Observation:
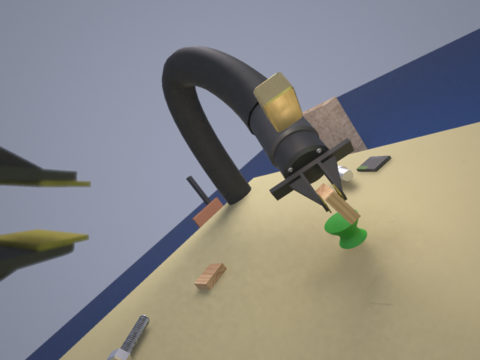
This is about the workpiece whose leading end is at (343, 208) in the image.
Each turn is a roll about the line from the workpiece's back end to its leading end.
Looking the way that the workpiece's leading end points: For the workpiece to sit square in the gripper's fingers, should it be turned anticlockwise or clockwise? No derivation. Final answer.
Anticlockwise
